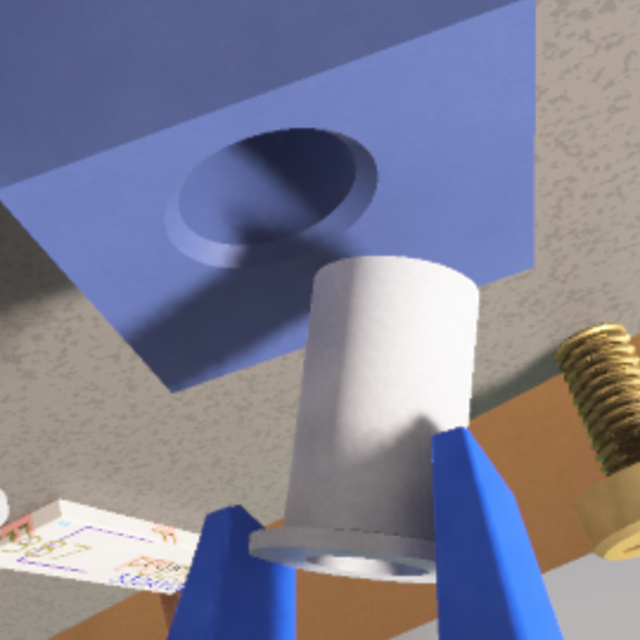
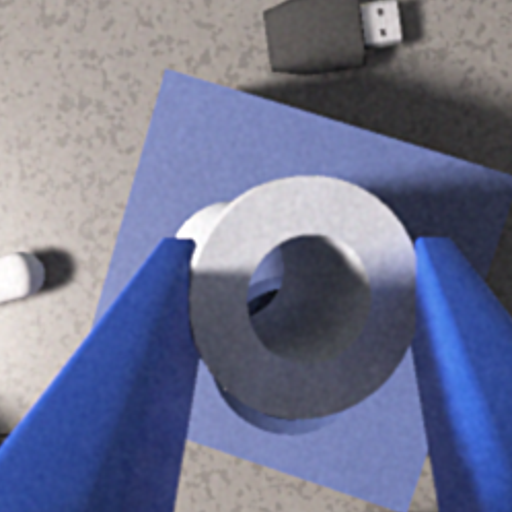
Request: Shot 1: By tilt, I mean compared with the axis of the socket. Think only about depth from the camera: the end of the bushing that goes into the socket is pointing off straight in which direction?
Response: Toward the camera
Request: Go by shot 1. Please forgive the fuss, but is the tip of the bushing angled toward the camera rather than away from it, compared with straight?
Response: Yes
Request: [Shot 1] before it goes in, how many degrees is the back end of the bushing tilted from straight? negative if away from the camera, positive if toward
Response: -5°
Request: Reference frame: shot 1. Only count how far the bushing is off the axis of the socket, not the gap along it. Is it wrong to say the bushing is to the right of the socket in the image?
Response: No
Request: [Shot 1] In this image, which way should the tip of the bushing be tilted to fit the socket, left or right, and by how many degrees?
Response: Left, 24 degrees
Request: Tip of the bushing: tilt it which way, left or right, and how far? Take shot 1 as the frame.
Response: 24° to the left
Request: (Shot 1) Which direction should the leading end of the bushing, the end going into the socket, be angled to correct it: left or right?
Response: left
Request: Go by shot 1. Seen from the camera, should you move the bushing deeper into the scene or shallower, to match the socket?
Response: Shallower
